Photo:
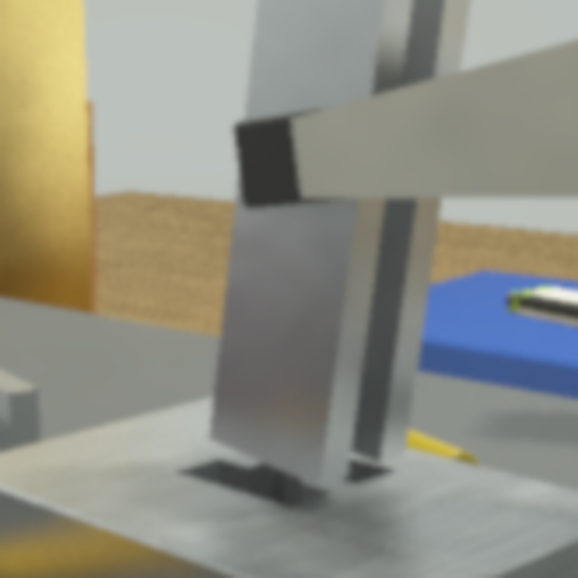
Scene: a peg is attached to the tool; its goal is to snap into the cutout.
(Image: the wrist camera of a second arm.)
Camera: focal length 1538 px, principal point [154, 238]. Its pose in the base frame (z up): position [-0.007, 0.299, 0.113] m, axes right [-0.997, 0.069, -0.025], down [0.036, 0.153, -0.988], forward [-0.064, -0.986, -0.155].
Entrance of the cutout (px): [285, 471]
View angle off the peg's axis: 68.6°
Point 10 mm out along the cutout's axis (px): [284, 416]
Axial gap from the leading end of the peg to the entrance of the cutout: 6 mm
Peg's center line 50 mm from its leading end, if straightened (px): [304, 157]
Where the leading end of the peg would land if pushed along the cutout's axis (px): [307, 479]
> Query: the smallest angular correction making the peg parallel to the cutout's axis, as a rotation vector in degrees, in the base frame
[6, 6, 0]
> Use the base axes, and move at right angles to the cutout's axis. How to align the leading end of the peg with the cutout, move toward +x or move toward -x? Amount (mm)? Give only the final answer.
+x, 3 mm
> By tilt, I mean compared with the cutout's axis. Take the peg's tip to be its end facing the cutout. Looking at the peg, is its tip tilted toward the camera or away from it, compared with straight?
away
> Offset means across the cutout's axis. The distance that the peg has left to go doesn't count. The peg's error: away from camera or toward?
Toward the camera.
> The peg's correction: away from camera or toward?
Away from the camera.
